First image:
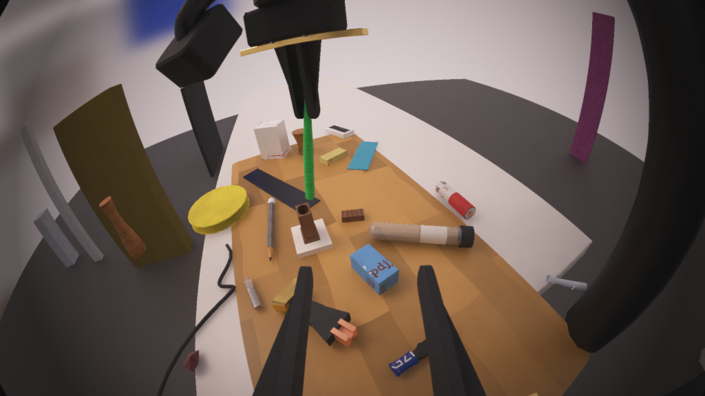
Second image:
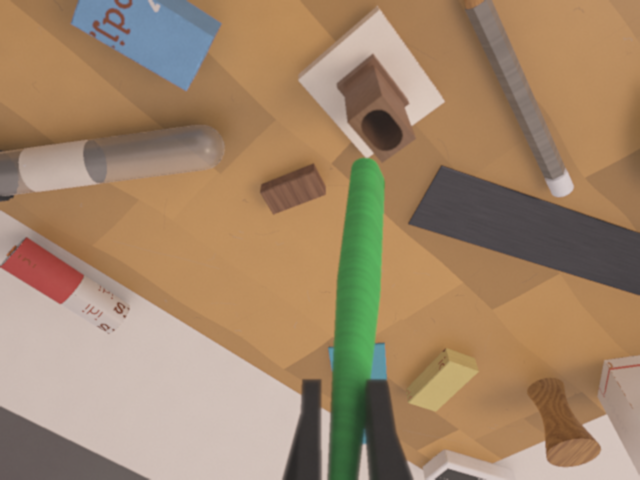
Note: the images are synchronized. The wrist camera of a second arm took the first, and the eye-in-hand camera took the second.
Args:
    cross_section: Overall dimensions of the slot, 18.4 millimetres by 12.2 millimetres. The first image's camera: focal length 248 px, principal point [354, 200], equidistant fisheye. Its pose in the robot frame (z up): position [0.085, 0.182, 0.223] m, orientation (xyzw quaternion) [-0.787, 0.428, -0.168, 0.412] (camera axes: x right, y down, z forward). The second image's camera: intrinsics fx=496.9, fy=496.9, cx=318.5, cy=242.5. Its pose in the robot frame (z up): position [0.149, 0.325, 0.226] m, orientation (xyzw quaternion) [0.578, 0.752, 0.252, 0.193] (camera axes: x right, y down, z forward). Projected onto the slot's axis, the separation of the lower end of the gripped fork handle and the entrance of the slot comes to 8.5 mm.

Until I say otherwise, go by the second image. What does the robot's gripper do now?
Tilt the gripped fork handle's back end 8.0 deg right and 3.4 deg to the near side, pivoting on its leading end. Turn it 15.0 deg counterclockwise, as seen from its back end. Move the gripped fork handle 0.79 cm right and 1.04 cm to the near side. Then guide it straight in.
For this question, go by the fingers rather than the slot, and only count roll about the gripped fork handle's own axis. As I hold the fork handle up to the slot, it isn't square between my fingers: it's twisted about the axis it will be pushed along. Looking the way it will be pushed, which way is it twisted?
Counterclockwise
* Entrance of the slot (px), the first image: [303, 209]
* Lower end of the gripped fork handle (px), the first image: [310, 198]
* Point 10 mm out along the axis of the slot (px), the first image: [301, 202]
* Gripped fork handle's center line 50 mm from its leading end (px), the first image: [308, 158]
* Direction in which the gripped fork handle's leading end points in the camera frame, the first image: [-0.06, 0.82, 0.57]
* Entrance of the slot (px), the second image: [382, 130]
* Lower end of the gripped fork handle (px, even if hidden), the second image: [368, 169]
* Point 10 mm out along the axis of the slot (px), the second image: [384, 142]
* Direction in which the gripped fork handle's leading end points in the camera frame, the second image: [0.12, -0.67, 0.73]
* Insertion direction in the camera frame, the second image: [0.00, -0.60, 0.80]
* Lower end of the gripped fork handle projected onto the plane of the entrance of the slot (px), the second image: [366, 159]
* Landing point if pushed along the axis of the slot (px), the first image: [311, 203]
